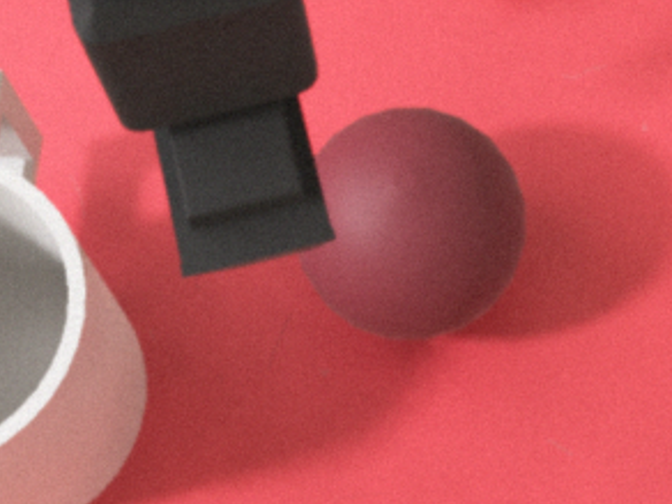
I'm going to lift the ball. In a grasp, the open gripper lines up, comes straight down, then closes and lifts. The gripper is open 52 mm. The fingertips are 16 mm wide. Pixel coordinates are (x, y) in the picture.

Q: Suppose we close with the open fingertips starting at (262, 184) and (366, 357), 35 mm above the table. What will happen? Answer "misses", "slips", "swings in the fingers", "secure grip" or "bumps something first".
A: slips
